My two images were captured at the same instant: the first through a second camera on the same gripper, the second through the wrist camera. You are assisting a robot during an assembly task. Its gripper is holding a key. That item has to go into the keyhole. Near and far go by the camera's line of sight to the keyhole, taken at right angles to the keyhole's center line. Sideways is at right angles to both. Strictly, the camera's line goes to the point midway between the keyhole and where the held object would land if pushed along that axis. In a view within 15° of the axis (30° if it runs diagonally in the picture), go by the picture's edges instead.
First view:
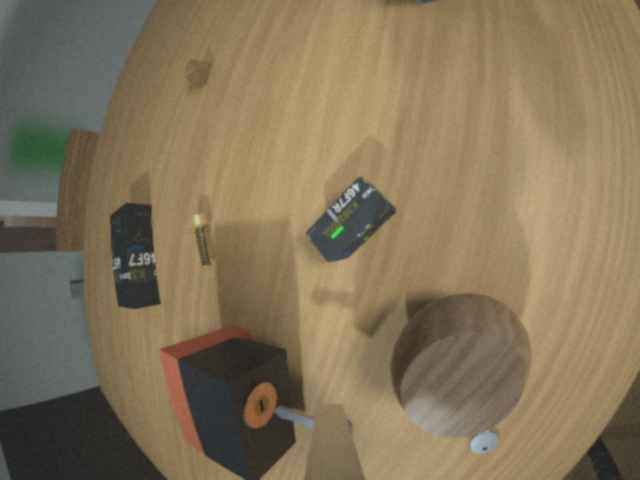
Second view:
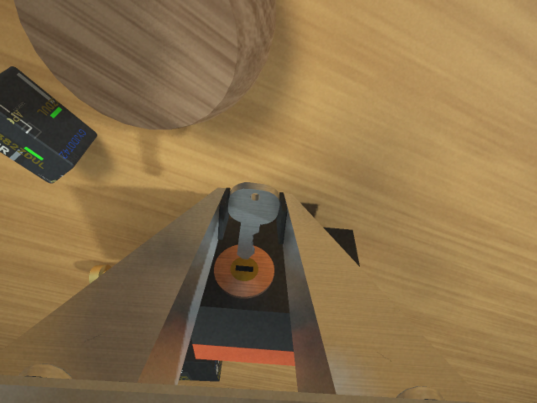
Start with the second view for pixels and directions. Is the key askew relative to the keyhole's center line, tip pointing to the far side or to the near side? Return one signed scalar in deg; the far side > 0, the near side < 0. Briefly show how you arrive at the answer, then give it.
Tip at (245, 256)
30 mm back along its center line: (251, 217)
If it were straight, that would be at (248, 216)
The difference has a component of 0.6 px to the near side
At about 1.77 px/mm, that's 0.6 / 1.77 = 0.3 mm
Its rear end leans asin(0.3 / 30) = 1° that way, so its tip points to the far side
Answer: 1
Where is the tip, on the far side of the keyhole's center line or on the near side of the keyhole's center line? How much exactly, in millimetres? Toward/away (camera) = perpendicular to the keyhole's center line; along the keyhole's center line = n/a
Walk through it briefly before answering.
The second view: tip at (245, 256), keyhole at (244, 268)
The first view: tip at (275, 409), keyhole at (261, 405)
Let g be the gap along the axis, d the offset away from the second view's camera, and s the offset to the right in the second view
s ≈ 0.0 mm
In the second view it looks 5.7 mm out along the axis: 0.53 g + 0.85 d = 5.7
In the first view it looks 8.4 mm out along the axis: 0.83 g + 0.38 d + 0.4 s = 8.4
Solving: g = 9.9 mm, d = 0.6 mm
Answer: 0.6 mm to the far side
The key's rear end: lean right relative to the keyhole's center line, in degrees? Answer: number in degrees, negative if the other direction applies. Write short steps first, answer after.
Tip at (245, 256)
30 mm back along its center line: (251, 217)
If it were straight, that would be at (248, 216)
The difference has a component of 3.7 px right
At about 2.36 px/mm, that's 3.7 / 2.36 = 1.6 mm
Its rear end leans asin(1.6 / 30) = 3° that way, so its tip points left
Answer: 3
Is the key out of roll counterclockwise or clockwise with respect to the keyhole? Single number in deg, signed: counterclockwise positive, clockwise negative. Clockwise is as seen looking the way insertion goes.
1
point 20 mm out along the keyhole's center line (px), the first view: (289, 415)
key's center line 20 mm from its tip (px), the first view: (305, 420)
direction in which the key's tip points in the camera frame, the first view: [-0.89, -0.01, 0.45]
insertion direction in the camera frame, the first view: [-0.90, 0.04, 0.44]
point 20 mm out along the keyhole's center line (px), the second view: (246, 245)
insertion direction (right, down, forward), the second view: [-0.09, 0.70, 0.71]
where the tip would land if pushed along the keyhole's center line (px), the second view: (244, 267)
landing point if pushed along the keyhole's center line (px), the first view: (262, 405)
